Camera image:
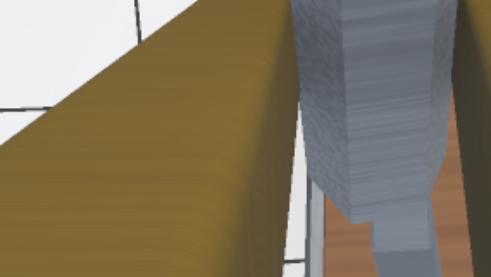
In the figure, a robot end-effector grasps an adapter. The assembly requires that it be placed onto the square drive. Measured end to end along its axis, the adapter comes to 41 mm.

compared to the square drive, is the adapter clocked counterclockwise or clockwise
counterclockwise
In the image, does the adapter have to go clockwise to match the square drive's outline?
Yes.
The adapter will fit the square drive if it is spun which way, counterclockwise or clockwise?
clockwise
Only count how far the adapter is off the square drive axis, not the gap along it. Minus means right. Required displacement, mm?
-1.2 mm
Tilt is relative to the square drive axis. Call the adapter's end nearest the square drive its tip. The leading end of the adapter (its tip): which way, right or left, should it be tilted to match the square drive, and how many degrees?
Right, 6°
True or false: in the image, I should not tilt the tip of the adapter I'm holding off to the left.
True
